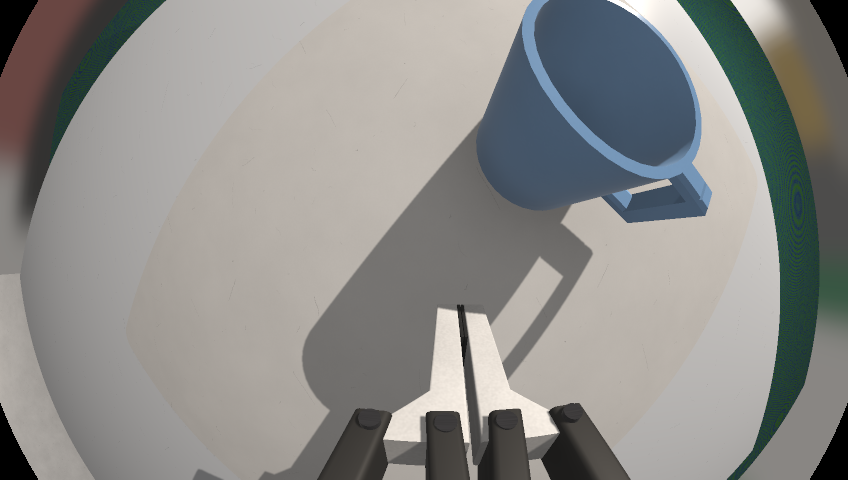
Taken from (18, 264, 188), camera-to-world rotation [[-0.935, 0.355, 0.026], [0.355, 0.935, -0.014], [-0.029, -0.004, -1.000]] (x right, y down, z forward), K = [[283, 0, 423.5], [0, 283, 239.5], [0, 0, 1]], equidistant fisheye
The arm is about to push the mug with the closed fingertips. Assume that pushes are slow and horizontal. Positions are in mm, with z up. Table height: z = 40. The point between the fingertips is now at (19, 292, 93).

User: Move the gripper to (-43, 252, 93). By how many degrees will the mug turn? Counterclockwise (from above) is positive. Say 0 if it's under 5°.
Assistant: 0
